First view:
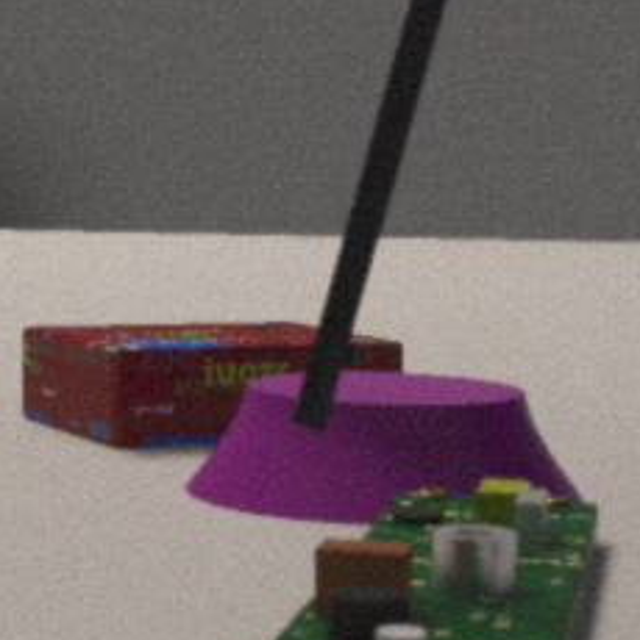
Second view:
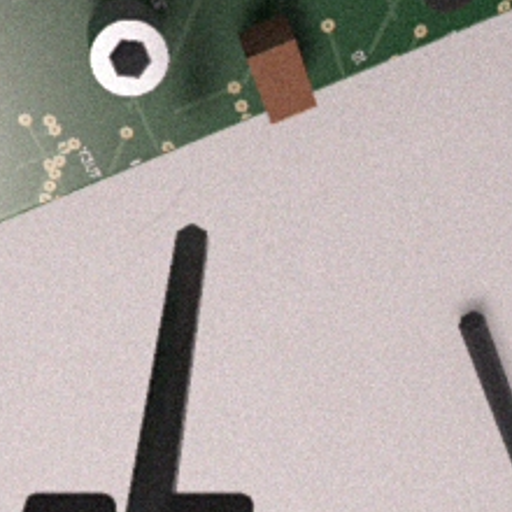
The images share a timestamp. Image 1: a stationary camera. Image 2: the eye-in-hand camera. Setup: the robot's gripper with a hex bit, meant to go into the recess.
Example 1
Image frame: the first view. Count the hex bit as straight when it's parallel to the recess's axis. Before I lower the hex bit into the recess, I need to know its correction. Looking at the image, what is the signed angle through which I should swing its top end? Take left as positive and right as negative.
14°

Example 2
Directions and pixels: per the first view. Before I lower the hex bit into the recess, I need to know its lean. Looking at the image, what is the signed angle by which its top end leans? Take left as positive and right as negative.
-14°

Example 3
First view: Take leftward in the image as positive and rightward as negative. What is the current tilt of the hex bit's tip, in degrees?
14°

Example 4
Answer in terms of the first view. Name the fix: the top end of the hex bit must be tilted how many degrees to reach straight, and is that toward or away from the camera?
5 degrees toward the camera

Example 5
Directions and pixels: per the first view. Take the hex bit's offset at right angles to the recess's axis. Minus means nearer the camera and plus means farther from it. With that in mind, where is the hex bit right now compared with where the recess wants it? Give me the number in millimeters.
+4 mm

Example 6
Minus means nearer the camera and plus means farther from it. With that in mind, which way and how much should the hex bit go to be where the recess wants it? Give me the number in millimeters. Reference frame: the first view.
-4 mm

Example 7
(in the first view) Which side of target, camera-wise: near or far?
Far.

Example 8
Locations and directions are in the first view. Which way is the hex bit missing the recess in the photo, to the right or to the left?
It's missing it to the left.

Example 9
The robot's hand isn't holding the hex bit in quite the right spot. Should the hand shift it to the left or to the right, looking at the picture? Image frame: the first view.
It should shift it to the right.

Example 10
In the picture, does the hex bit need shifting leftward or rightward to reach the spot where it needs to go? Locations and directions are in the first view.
It needs shifting rightward.
